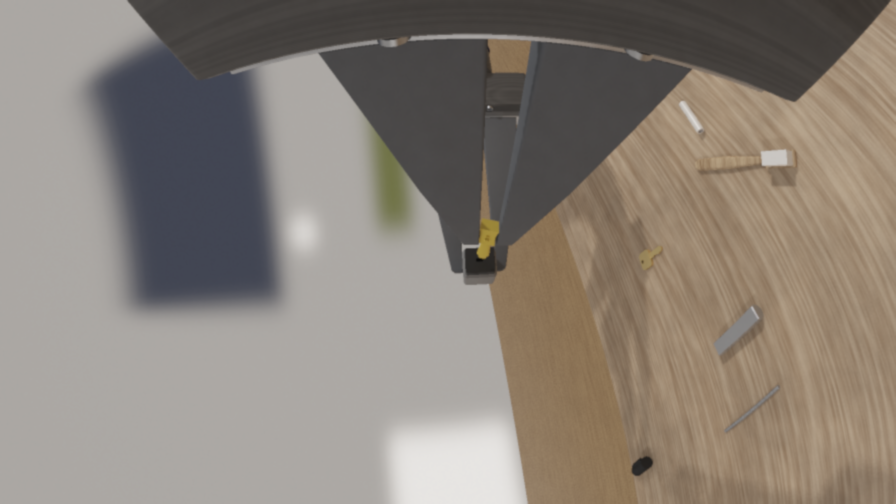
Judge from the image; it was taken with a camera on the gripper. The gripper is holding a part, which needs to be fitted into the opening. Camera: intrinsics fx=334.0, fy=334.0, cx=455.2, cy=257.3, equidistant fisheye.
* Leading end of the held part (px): [482, 256]
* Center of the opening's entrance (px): [479, 259]
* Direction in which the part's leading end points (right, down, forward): [0.00, 0.28, 0.96]
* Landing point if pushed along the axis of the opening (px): [481, 259]
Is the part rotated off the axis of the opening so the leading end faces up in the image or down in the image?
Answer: Down
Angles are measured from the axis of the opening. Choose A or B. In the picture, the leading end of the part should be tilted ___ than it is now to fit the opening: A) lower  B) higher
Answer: B
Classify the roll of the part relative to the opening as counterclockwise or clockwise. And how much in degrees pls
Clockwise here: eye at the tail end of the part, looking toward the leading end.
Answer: Unclear from this view: somewhere between 19 degrees clockwise and 14 degrees counterclockwise. I'd look again from closer, or from another side.
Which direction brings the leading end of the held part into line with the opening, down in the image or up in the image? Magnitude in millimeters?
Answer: 0 mm
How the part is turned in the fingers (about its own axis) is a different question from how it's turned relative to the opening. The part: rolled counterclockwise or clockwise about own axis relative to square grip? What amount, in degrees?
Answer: Unclear from this view: somewhere between 19 degrees clockwise and 14 degrees counterclockwise. A closer look or another angle would help.
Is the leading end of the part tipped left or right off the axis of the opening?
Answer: Left
